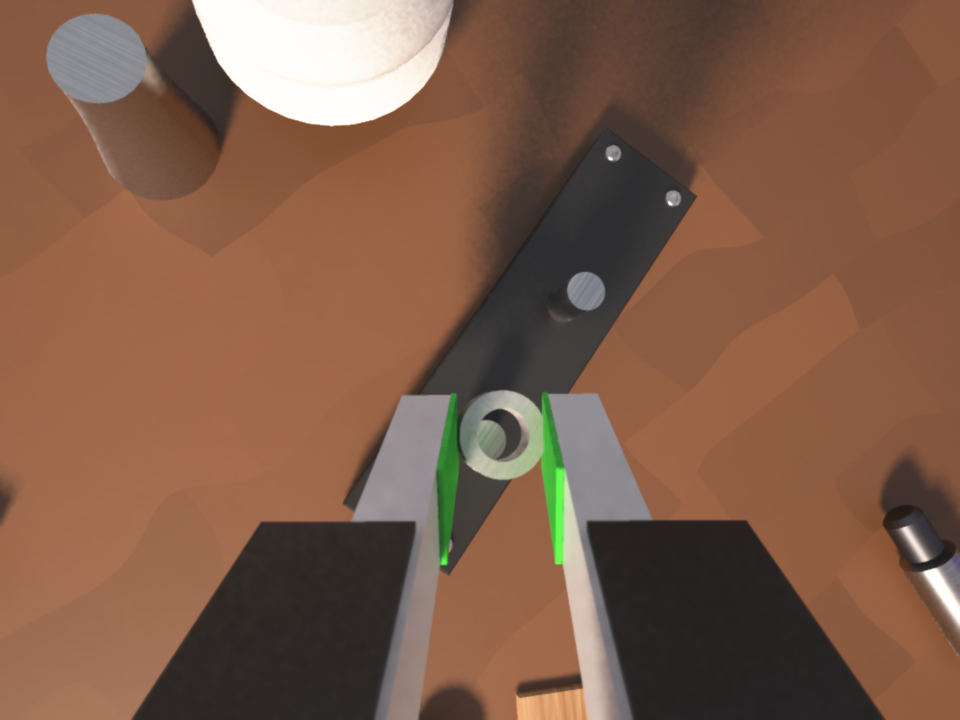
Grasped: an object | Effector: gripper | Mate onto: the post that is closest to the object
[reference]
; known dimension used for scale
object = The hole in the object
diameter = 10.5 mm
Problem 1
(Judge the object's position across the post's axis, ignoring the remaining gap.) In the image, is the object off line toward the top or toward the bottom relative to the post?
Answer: Toward the top
